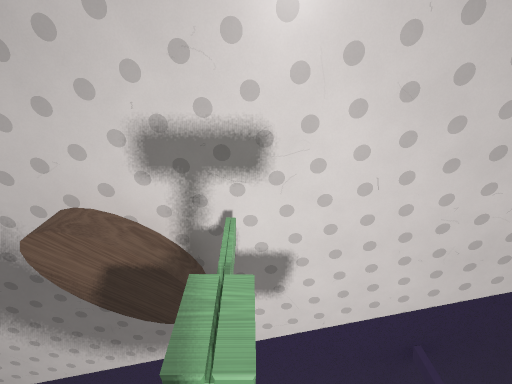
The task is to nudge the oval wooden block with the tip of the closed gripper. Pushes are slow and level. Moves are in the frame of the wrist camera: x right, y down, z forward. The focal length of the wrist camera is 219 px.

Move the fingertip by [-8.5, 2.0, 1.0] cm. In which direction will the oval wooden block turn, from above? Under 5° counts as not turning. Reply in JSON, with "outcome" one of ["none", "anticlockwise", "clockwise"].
{"outcome": "anticlockwise"}

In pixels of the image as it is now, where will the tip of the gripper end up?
[112, 257]

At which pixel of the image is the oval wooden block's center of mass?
[130, 270]

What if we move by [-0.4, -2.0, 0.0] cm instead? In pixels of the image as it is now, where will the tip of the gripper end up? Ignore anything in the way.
[225, 200]

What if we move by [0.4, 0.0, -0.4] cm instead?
[237, 232]

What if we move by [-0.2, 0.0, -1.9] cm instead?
[223, 236]
